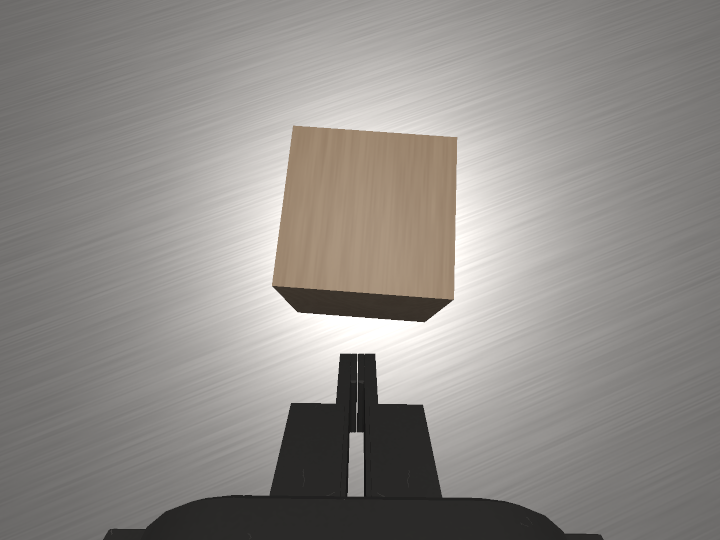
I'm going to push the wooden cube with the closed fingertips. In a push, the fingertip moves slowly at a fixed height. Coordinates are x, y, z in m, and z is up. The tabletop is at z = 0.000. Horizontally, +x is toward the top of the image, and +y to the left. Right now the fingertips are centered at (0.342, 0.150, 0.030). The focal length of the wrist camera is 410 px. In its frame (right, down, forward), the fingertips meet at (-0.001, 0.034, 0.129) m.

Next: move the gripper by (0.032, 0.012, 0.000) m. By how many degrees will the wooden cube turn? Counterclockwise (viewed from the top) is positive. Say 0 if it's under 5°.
-16

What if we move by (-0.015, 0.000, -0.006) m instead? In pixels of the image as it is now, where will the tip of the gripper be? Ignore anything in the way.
(357, 425)
